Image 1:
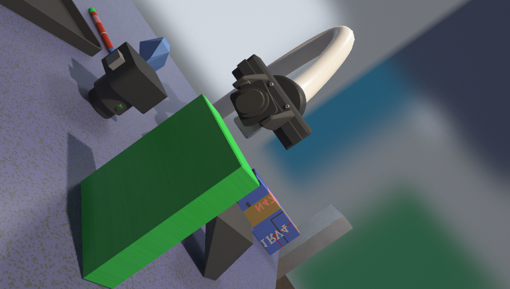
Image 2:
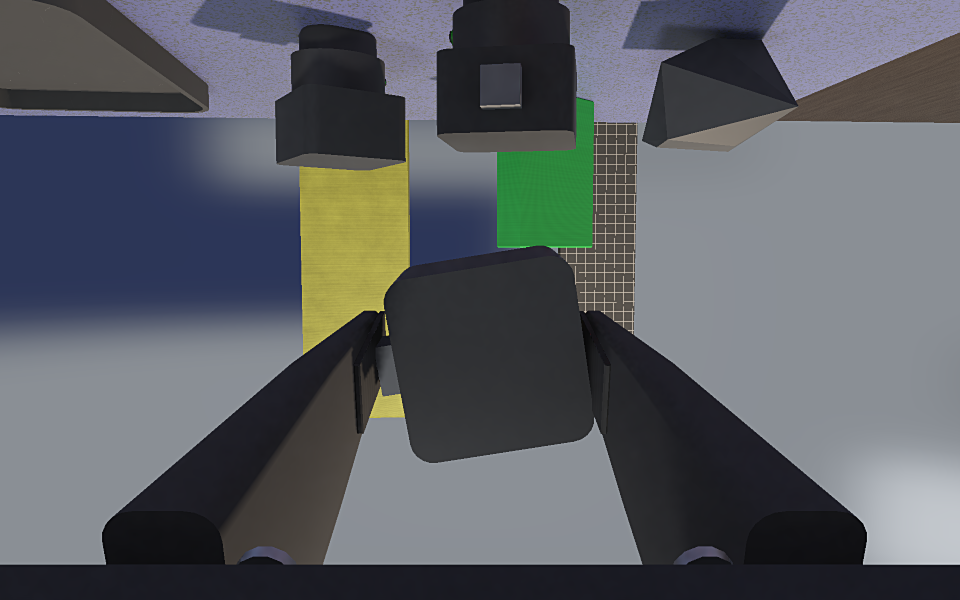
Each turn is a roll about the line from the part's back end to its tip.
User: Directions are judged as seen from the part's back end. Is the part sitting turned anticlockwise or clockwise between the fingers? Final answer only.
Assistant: anticlockwise
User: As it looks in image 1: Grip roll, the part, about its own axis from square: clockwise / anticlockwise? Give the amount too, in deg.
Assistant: 9 deg clockwise
